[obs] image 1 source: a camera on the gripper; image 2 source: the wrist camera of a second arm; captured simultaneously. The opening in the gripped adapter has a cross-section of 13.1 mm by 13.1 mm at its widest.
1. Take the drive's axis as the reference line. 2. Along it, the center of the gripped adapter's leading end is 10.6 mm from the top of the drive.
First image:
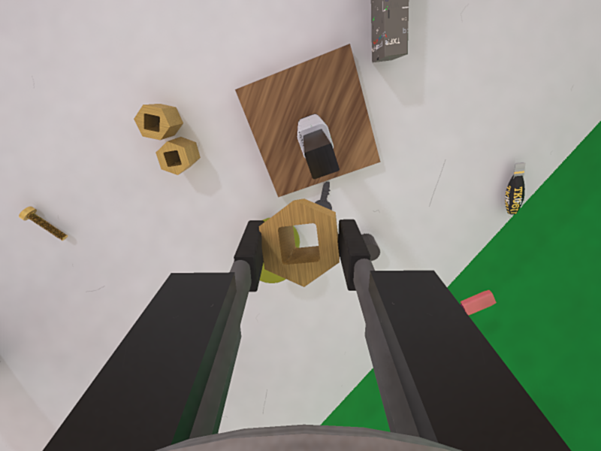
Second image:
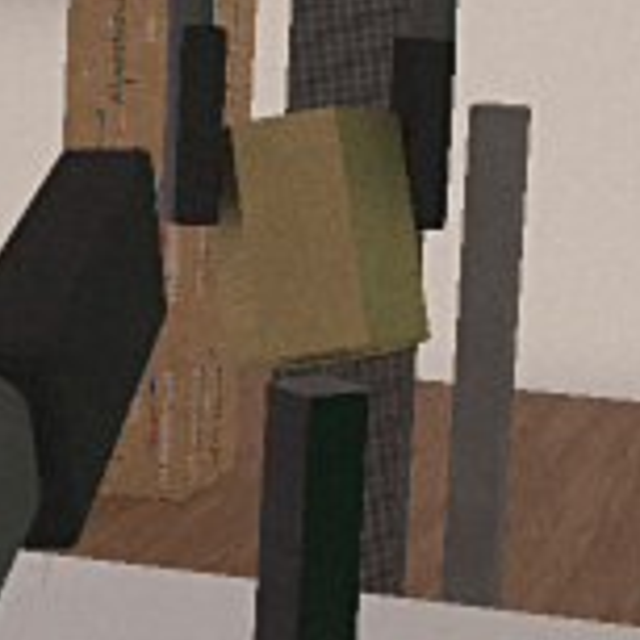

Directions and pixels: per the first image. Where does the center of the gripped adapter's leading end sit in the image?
(308, 232)
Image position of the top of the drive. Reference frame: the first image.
(322, 161)
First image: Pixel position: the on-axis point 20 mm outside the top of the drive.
(325, 172)
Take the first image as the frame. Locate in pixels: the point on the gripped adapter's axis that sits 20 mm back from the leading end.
(303, 238)
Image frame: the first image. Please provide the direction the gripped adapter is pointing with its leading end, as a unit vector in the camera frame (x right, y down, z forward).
[0.12, -0.10, 0.99]
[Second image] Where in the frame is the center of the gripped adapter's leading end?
(329, 356)
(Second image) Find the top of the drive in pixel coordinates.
(318, 385)
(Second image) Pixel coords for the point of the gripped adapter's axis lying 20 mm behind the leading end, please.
(310, 221)
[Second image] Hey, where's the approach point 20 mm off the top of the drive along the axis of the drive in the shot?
(324, 263)
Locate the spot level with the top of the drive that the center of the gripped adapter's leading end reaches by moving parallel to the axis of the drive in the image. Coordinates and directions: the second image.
(325, 428)
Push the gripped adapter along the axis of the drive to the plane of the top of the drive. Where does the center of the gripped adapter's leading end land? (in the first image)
(307, 223)
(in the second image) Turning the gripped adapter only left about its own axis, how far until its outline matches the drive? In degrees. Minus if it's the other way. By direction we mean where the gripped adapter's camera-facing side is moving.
-12
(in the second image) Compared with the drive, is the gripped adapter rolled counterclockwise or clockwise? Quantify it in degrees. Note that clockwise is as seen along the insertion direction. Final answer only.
Clockwise, 12°
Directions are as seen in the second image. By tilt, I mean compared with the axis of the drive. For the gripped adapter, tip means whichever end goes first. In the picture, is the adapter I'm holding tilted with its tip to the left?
No
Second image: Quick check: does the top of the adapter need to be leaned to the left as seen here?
No.
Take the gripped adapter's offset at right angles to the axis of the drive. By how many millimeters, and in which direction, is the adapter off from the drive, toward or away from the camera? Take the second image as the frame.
29.6 mm toward the camera
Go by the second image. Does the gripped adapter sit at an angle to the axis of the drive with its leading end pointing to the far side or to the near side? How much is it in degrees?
Near side, 15°
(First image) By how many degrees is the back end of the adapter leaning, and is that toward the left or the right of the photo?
4°, toward the left.
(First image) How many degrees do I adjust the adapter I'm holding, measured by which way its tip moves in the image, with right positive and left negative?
-4°
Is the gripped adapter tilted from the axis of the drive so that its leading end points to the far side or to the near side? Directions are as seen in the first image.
Far side
